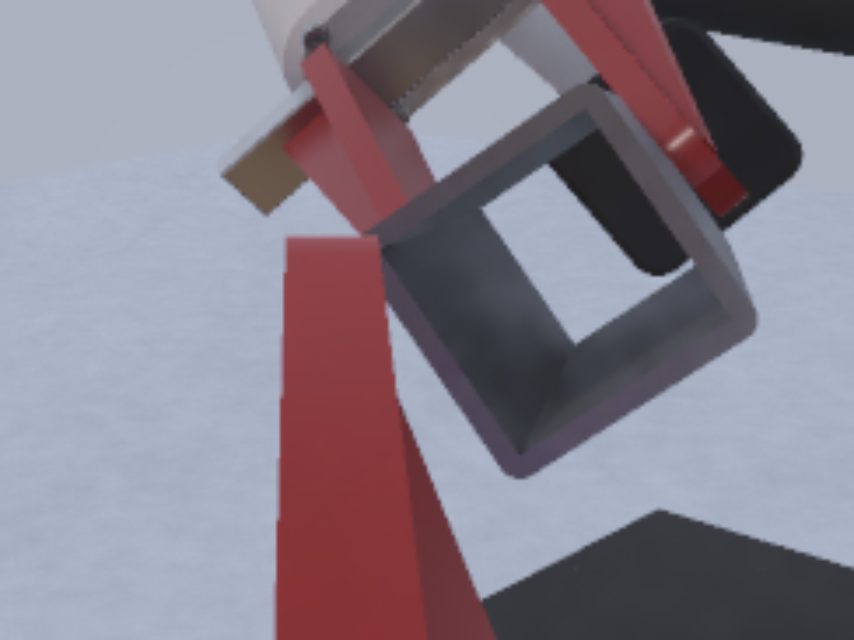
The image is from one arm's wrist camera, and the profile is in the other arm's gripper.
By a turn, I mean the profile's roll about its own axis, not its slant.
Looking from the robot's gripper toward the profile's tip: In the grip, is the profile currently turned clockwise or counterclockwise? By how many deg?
5° counterclockwise

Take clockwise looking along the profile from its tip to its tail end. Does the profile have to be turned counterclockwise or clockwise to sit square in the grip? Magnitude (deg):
5° counterclockwise

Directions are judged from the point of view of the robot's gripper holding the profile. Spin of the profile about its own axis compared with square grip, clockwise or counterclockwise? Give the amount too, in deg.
5° counterclockwise
